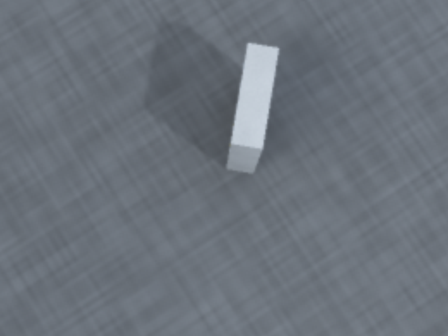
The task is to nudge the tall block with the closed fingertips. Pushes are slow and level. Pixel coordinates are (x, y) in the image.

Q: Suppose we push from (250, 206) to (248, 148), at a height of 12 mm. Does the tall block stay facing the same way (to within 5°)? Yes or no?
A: Yes
